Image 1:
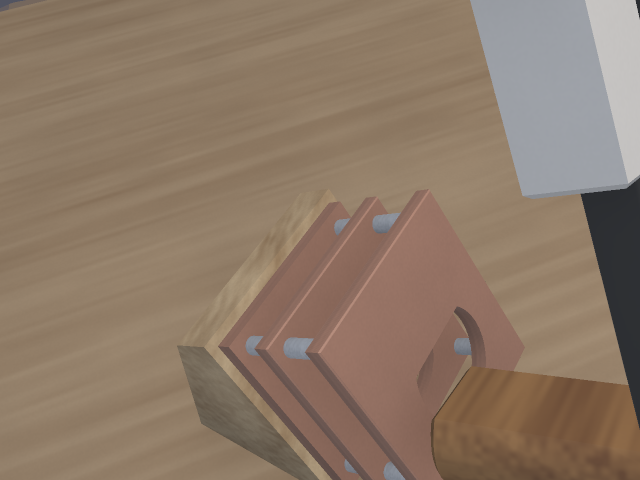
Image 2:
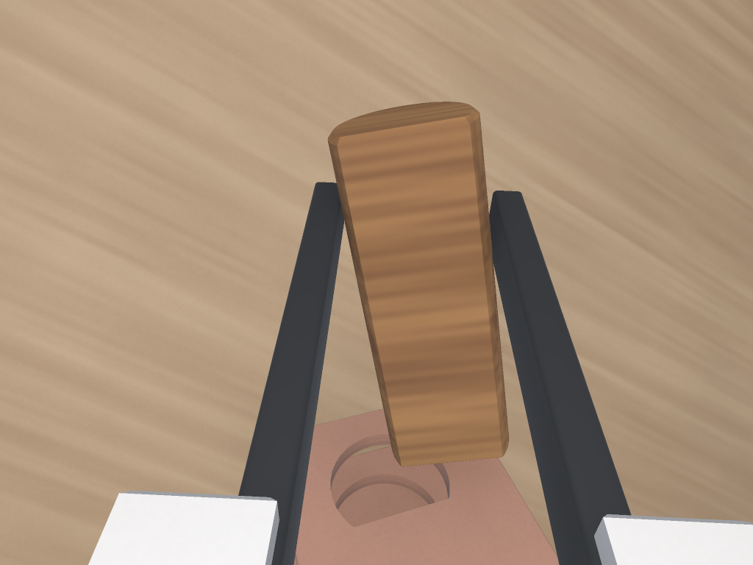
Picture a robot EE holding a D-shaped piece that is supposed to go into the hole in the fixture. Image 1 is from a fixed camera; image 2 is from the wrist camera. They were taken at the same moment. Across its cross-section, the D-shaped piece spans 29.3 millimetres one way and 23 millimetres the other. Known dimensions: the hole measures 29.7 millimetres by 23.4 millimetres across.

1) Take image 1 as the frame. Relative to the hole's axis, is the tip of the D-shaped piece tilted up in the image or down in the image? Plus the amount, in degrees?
up, 2 degrees
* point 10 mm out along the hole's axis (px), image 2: (392,457)
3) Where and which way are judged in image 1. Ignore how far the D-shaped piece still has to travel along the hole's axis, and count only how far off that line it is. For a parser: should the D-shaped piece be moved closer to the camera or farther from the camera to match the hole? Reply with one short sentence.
It should be moved farther from the camera.
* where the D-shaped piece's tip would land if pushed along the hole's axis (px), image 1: (428,416)
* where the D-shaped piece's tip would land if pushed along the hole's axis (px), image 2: (446,460)
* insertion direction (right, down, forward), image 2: [-0.04, 0.80, 0.61]
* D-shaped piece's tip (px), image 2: (449,441)
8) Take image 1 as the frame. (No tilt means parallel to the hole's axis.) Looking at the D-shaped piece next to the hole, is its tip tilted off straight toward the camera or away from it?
Its tip is tilted off toward the camera.
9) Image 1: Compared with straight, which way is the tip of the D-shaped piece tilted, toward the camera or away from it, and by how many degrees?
Toward the camera, 16°
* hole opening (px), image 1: (452,363)
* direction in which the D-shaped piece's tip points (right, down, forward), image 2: [0.17, 0.88, 0.44]
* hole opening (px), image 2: (390,482)
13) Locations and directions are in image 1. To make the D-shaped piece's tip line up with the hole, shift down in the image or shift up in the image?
up
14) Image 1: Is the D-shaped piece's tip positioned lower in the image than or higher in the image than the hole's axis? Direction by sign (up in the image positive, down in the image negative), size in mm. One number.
-14.0
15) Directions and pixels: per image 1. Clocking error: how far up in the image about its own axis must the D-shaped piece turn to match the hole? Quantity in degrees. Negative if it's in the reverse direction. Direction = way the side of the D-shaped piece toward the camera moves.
-21
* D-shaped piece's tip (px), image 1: (453,420)
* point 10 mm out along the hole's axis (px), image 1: (484,365)
